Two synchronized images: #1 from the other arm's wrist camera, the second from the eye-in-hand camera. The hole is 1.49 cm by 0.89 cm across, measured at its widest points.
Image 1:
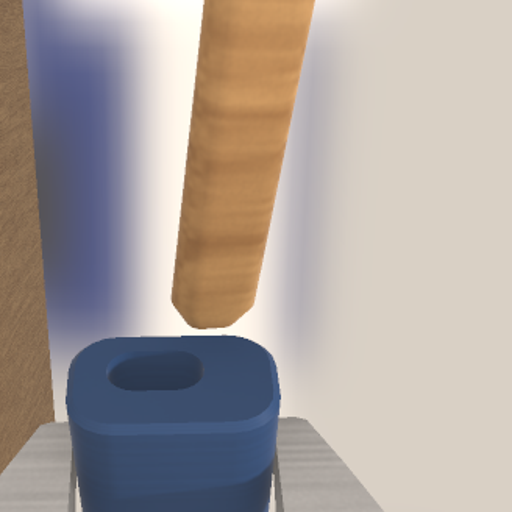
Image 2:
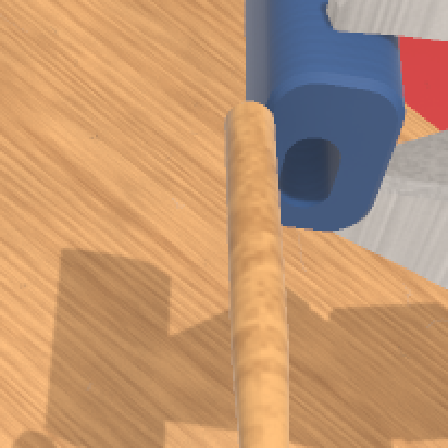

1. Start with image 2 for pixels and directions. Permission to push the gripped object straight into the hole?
No. Tilt the gripped object's back end 5.9° farther from the camera, pivoting on its leading end. Turn it 11.9° clockwise, as seen from its back end. Shift the gripped object 9.1 mm right and 11.0 mm farther from the camera. Then slide it straight in.
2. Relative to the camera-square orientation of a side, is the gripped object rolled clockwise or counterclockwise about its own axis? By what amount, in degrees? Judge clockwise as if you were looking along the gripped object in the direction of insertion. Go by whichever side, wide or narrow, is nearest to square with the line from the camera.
Clockwise, 0.4°
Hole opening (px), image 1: [155, 370]
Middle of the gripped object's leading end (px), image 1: [209, 319]
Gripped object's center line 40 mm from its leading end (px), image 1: [249, 68]
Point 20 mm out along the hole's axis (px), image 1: [150, 258]
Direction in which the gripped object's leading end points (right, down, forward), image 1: [-0.11, 0.66, 0.75]
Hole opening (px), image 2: [308, 173]
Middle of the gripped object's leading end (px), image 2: [249, 124]
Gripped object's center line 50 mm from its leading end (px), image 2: [260, 368]
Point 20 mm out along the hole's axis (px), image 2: [312, 270]
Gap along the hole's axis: 0.6 mm
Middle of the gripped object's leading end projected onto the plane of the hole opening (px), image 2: [249, 121]
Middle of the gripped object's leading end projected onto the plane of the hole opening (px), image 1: [209, 322]
